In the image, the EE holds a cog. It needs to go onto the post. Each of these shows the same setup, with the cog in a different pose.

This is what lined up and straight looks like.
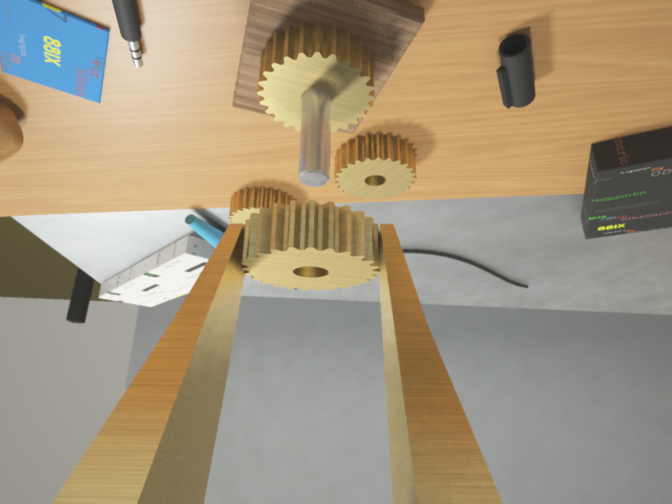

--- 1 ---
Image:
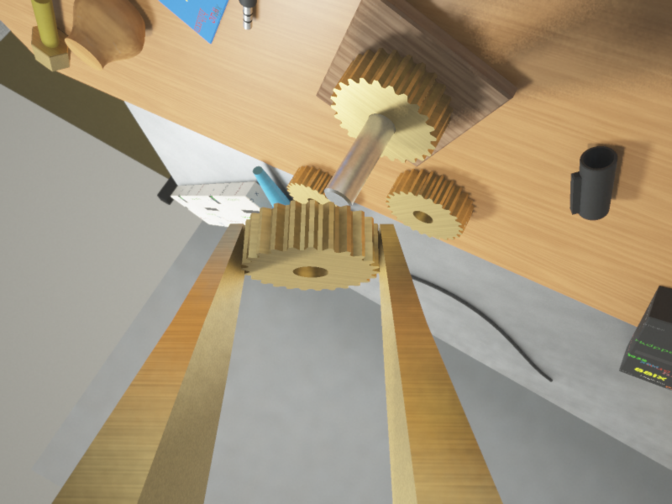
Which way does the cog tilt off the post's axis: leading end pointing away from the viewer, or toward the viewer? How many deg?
Away, 10°
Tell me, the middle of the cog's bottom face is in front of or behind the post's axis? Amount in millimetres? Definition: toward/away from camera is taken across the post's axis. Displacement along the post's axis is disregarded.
In front, 5 mm

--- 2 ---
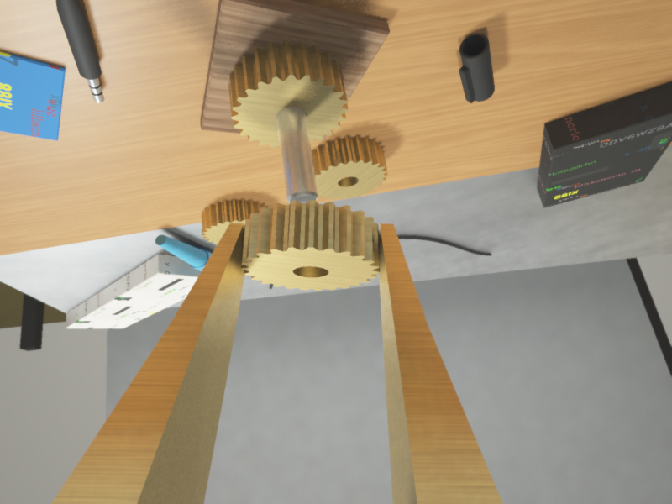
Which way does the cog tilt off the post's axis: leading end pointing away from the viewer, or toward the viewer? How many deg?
Away, 3°
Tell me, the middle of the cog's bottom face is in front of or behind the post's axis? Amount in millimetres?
In front, 5 mm

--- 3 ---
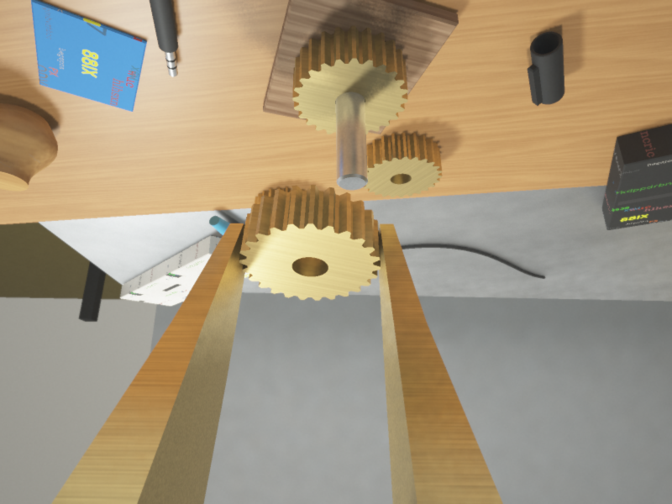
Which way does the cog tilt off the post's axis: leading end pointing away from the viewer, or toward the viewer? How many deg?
Away, 15°
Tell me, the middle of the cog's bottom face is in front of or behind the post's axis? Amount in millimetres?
In front, 3 mm

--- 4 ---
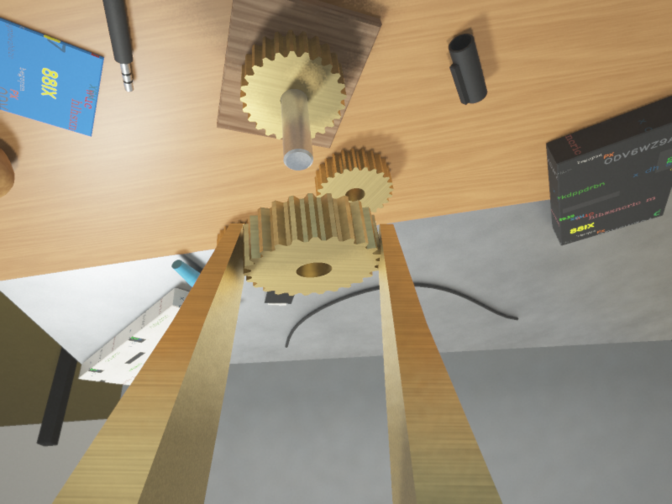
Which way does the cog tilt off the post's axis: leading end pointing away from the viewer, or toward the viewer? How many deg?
Toward, 7°
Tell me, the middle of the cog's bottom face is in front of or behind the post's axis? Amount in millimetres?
0 mm

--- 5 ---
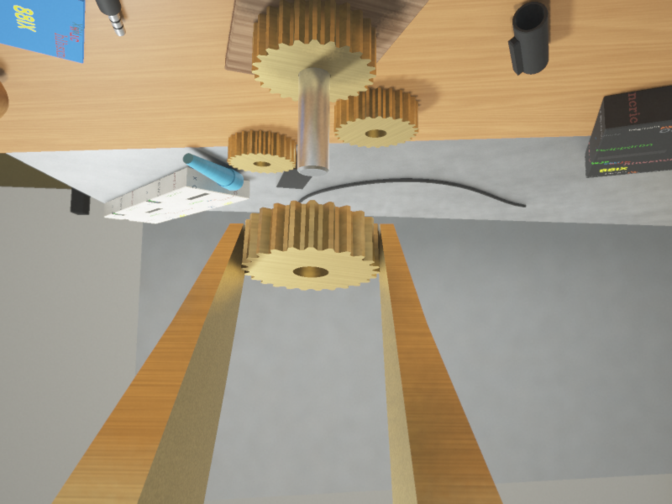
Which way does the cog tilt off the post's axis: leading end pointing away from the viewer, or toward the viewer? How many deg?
Away, 15°
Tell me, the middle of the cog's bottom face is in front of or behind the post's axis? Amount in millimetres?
In front, 5 mm

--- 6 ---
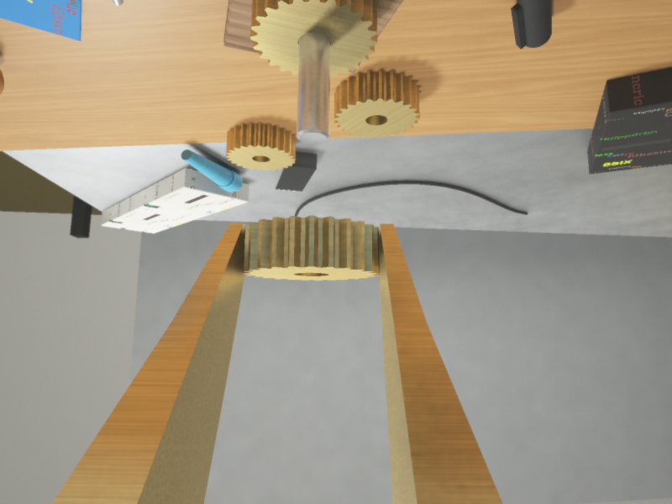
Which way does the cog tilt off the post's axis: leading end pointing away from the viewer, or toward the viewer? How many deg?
0°
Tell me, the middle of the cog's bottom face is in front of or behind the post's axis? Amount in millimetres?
Behind, 2 mm

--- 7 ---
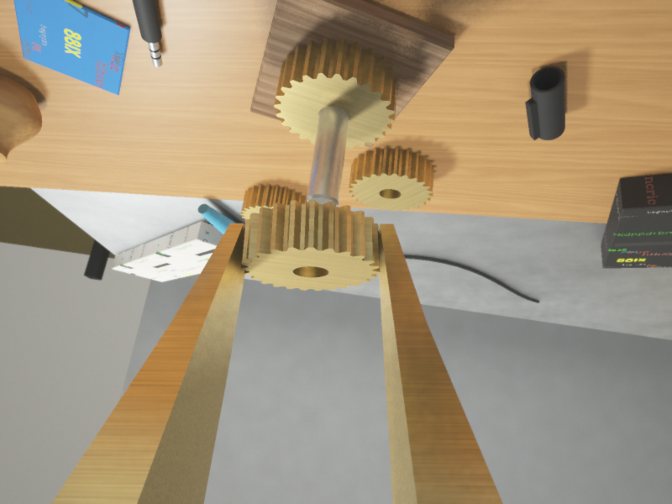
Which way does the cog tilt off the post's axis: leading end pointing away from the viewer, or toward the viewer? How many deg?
Away, 3°
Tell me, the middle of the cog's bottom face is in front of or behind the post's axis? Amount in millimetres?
0 mm
